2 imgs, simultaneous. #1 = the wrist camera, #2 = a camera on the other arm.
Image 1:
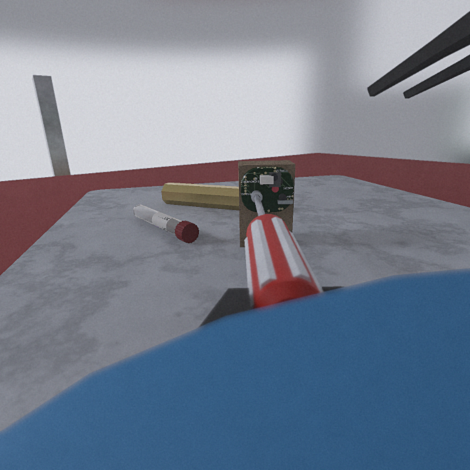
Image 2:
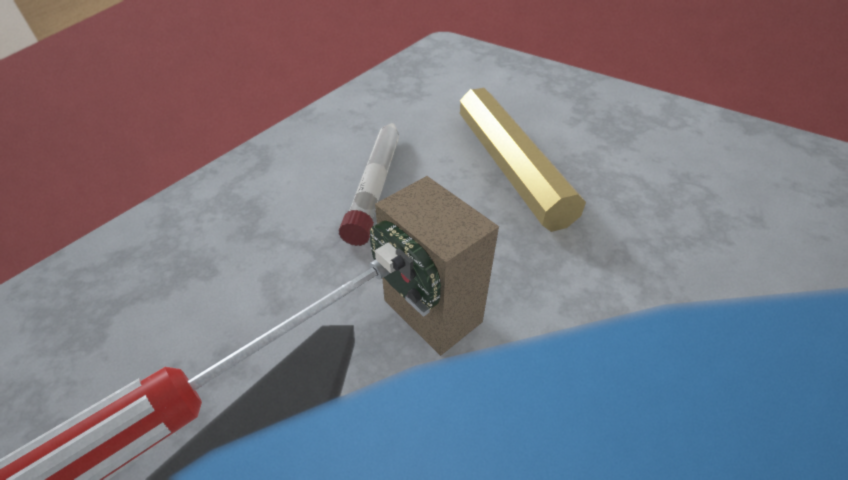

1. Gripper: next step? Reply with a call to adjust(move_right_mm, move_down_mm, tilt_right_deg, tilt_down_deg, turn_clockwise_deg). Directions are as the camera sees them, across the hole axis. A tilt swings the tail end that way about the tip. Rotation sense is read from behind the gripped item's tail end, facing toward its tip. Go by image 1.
adjust(0.1, 0.0, 0, 0, 0)
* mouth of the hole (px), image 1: (256, 197)
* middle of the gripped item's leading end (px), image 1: (256, 197)
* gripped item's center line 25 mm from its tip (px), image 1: (259, 206)
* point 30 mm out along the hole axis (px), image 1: (260, 209)
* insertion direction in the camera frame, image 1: [0.00, -0.33, 0.94]
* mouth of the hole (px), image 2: (375, 271)
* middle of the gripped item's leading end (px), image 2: (374, 271)
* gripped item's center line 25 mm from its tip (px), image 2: (317, 307)
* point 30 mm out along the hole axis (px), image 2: (305, 314)
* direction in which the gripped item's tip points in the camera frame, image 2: [0.75, -0.47, 0.46]
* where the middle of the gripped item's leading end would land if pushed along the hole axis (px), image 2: (374, 271)
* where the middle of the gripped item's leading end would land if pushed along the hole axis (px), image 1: (256, 197)
